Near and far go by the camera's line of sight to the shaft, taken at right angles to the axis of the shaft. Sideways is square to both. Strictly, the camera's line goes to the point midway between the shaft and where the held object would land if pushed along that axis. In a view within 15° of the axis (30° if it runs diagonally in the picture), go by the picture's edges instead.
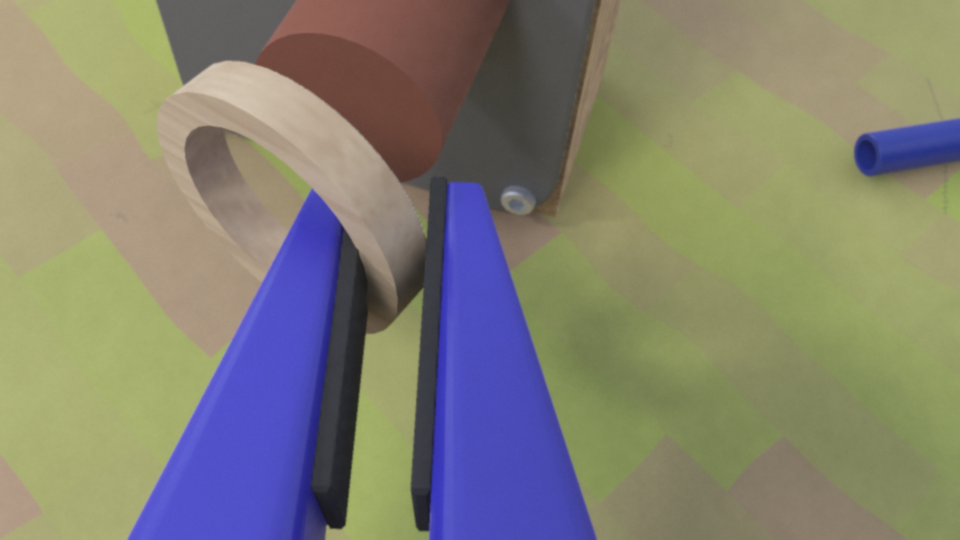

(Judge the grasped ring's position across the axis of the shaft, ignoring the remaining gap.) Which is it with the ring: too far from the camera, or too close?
Too close to the camera, 1.3 mm.
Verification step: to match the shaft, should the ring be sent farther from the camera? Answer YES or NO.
YES
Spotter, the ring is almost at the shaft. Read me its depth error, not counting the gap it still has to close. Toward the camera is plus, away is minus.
+1.3 mm
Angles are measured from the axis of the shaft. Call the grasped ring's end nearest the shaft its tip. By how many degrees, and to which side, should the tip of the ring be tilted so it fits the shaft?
16° to the left
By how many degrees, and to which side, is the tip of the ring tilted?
16° to the right
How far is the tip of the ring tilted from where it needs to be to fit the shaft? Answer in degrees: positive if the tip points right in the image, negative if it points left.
+16°
